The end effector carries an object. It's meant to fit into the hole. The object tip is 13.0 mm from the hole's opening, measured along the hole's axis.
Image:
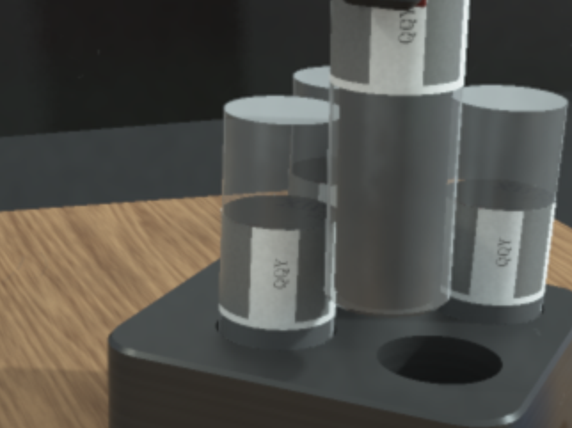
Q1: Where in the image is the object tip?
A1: [386, 297]
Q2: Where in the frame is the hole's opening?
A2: [439, 359]
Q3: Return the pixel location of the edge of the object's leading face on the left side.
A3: [330, 295]
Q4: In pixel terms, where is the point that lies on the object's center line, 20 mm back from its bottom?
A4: [391, 186]
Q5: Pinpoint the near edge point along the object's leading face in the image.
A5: [383, 317]
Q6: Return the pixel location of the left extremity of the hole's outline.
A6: [376, 353]
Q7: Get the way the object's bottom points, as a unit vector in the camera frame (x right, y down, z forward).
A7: [-0.01, 0.92, 0.40]
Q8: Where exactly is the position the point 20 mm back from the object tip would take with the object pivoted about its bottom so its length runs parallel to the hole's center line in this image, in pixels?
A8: [395, 186]
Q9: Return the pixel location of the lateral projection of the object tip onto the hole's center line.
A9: [445, 291]
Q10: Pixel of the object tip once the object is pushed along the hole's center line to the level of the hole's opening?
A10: [381, 366]
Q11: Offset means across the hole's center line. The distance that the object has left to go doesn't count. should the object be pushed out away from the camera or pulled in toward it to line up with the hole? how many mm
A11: pushed out away from the camera, 5.5 mm
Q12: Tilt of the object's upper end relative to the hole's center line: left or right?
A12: left
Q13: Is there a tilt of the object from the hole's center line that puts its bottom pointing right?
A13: yes
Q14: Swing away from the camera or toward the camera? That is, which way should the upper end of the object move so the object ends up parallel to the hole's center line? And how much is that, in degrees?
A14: 1° toward
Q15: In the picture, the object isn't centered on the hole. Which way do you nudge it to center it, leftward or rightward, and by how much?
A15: Rightward, 10.2 mm
